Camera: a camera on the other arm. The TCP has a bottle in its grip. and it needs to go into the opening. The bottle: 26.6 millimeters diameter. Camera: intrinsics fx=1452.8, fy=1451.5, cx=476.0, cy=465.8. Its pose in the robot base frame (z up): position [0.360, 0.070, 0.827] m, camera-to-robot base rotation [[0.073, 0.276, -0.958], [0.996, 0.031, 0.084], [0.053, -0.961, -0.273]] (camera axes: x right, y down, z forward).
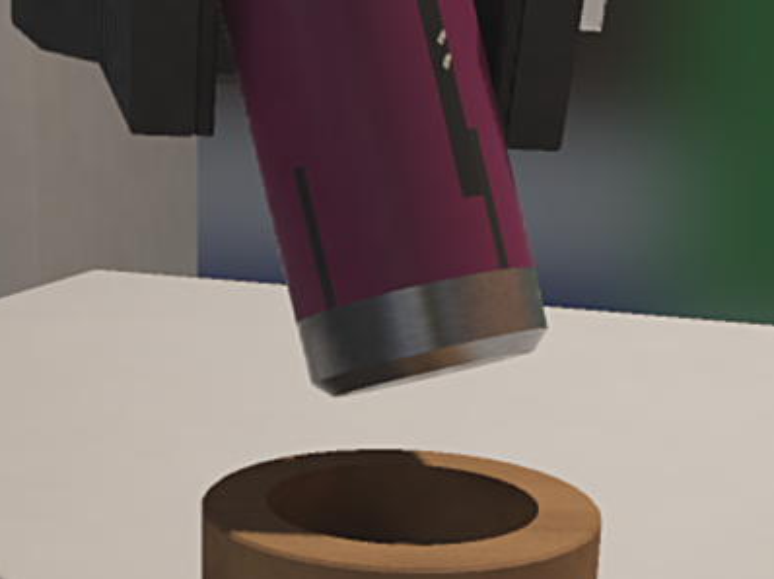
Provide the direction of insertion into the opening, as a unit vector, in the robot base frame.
[0.00, 0.00, -1.00]

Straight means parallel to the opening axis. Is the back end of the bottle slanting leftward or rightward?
It slants leftward.

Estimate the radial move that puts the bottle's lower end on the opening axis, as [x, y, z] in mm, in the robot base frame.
[3.7, -2.9, 0.0]

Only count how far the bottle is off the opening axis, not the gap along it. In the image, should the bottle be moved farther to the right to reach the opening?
No

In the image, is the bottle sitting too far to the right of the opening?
Yes

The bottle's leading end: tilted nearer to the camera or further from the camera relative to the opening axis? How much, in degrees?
14° nearer

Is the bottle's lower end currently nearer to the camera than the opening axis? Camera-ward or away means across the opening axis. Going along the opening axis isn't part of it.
no

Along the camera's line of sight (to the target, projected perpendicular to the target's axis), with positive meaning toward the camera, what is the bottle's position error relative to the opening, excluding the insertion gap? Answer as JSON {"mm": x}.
{"mm": -3.8}
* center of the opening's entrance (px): (403, 500)
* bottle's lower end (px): (434, 374)
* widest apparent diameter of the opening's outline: 273 px
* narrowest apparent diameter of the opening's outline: 81 px
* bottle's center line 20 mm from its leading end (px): (391, 195)
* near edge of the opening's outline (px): (400, 545)
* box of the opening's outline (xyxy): [266, 463, 539, 545]
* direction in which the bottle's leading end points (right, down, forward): [0.23, 0.97, 0.04]
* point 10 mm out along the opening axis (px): (406, 411)
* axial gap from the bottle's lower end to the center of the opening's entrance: 0.0134 m
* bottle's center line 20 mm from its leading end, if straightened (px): (442, 189)
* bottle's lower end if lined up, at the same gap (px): (408, 381)
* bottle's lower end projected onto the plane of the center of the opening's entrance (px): (428, 491)
